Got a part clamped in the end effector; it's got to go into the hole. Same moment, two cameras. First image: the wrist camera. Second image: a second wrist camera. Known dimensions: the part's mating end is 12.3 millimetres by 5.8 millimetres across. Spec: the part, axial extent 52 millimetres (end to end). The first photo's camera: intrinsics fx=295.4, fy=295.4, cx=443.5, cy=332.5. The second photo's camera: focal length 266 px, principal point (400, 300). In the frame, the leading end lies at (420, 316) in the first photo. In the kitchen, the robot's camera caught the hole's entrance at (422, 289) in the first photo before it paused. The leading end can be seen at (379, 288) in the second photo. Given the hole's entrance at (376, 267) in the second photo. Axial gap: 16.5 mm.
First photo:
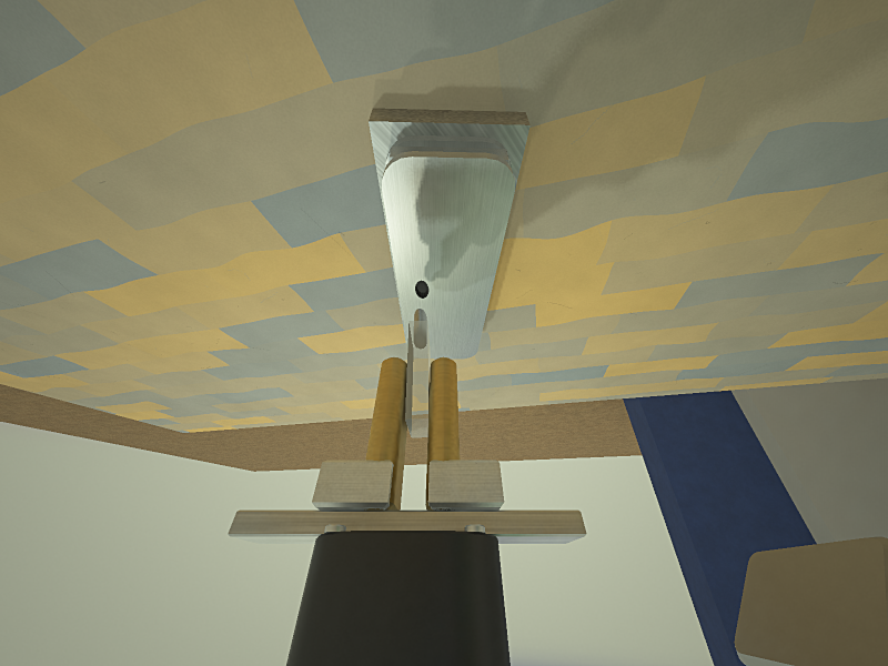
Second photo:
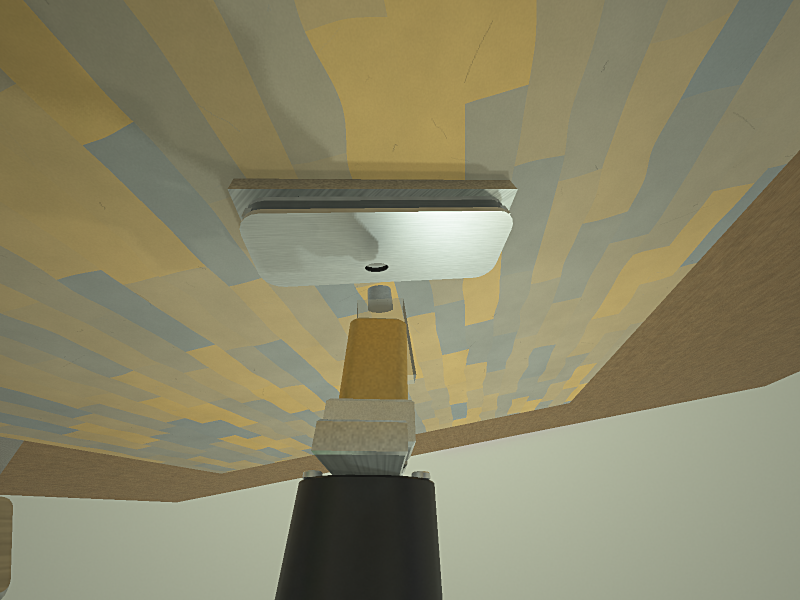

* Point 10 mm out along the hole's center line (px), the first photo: (421, 305)
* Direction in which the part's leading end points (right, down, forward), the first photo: [-0.04, -0.82, 0.57]
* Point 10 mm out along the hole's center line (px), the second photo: (378, 280)
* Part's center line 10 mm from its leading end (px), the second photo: (380, 303)
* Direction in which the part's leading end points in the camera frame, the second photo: [-0.11, -0.73, 0.68]
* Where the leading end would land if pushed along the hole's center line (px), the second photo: (376, 267)
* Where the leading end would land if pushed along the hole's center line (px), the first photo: (421, 289)

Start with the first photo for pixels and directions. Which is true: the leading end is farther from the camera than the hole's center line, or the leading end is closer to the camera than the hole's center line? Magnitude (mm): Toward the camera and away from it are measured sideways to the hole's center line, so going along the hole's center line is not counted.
0.1 mm closer

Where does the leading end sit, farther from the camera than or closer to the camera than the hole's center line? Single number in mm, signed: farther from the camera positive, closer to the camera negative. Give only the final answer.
-0.1

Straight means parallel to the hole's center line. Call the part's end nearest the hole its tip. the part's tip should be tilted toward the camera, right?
yes

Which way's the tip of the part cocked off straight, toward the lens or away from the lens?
Away
